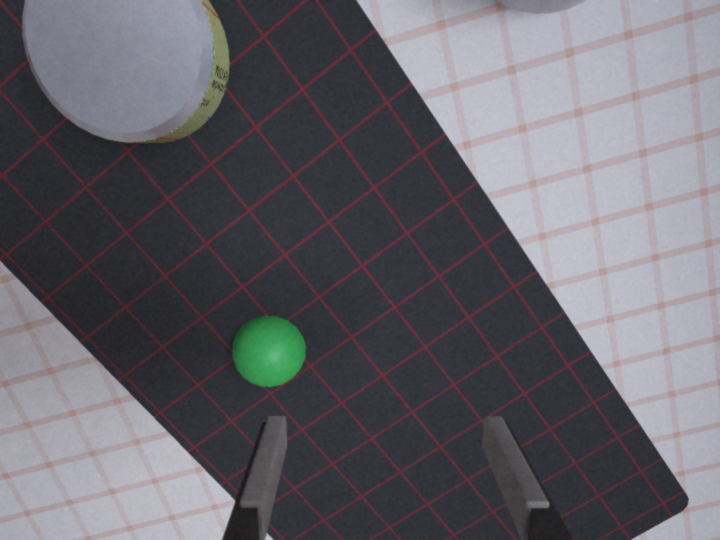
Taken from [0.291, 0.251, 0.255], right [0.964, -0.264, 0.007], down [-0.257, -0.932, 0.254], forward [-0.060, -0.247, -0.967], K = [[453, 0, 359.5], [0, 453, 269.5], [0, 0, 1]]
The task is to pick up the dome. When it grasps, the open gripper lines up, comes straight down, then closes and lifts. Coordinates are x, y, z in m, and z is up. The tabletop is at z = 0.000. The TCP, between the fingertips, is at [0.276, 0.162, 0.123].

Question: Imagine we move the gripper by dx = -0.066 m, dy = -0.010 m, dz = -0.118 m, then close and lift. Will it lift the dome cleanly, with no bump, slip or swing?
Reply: Yes

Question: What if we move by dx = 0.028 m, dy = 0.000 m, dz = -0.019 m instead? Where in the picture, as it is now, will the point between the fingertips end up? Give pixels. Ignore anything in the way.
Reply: [454, 384]

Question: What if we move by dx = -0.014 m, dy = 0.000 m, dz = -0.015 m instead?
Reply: [344, 415]

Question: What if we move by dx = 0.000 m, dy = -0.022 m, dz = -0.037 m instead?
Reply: [392, 422]

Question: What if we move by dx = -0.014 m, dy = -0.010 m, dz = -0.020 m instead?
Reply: [352, 431]

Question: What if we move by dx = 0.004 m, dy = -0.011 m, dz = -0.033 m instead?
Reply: [395, 403]

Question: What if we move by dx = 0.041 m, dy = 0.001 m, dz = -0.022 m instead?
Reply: [488, 369]

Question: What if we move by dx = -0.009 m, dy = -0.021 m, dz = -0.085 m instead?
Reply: [369, 371]

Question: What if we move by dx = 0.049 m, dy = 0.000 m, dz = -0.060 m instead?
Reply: [481, 327]
